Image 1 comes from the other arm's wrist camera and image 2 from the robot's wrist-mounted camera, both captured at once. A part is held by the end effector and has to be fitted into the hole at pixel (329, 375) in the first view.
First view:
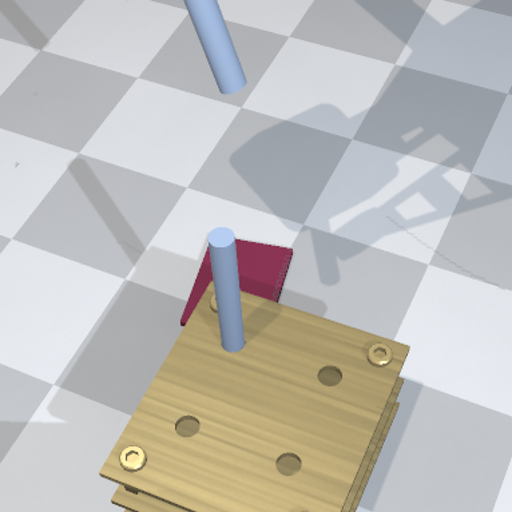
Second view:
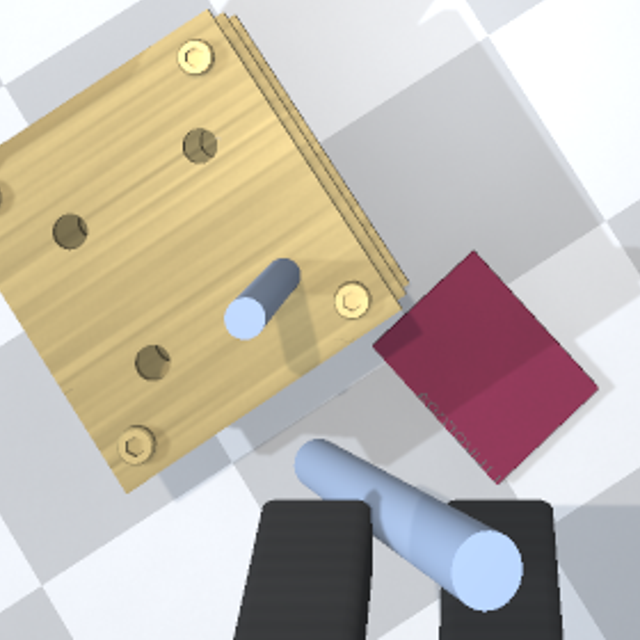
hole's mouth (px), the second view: [152, 362]

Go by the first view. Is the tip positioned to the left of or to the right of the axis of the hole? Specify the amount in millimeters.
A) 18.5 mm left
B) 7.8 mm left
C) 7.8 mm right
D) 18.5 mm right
A
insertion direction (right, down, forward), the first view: [0.04, 0.53, 0.85]

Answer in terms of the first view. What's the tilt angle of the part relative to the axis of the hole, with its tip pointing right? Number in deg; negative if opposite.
16

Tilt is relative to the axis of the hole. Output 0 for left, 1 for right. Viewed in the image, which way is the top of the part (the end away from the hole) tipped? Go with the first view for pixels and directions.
0
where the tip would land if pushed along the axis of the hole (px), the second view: [360, 354]
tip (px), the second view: [317, 463]
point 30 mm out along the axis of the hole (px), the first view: [334, 294]

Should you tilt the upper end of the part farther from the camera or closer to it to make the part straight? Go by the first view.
closer
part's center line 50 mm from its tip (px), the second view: [440, 541]
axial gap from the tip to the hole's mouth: 59.4 mm
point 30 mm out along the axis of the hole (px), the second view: [101, 410]

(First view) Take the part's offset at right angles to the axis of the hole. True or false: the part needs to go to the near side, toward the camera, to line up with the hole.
True
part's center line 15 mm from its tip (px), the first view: [204, 10]
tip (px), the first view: [233, 85]
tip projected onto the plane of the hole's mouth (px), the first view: [248, 285]

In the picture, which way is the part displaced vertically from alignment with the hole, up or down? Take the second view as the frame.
Up

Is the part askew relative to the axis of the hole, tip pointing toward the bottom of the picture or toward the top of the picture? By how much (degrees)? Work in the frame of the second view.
down, 8°

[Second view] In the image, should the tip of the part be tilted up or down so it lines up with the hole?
up
